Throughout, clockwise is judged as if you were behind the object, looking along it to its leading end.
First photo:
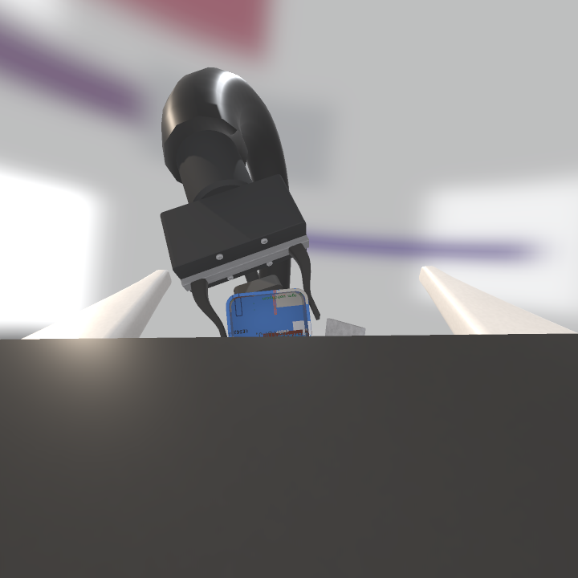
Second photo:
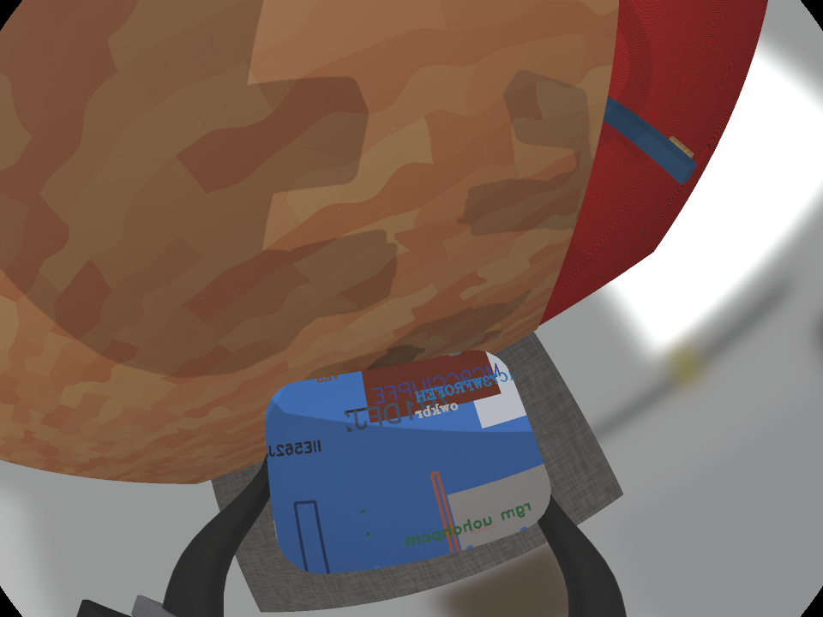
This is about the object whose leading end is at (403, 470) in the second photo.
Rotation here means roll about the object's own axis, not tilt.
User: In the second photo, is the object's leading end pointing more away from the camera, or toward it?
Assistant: away

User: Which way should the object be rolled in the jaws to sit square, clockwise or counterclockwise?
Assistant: clockwise
